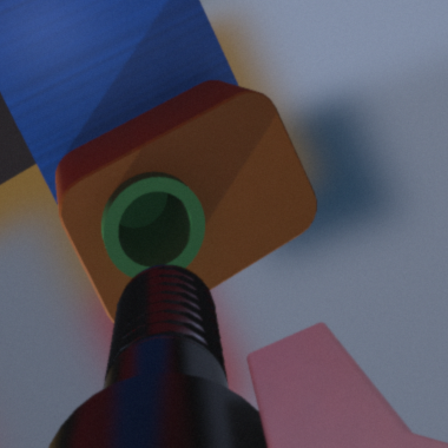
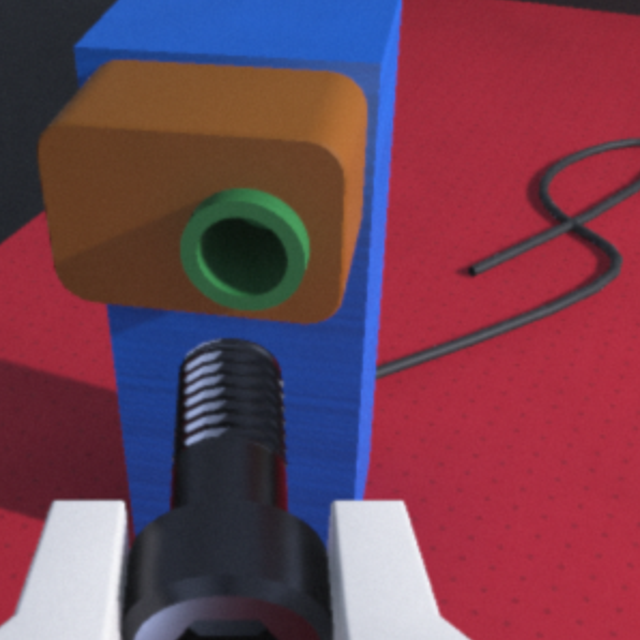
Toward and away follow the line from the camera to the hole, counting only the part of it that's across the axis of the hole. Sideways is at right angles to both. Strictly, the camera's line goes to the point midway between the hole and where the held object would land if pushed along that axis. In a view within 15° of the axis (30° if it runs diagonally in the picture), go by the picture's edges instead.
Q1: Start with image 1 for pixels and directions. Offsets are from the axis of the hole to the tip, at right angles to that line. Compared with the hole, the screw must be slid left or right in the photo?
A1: Right
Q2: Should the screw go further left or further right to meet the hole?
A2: right
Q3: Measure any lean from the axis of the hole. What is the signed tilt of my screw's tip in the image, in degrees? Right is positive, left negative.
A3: 11.8°
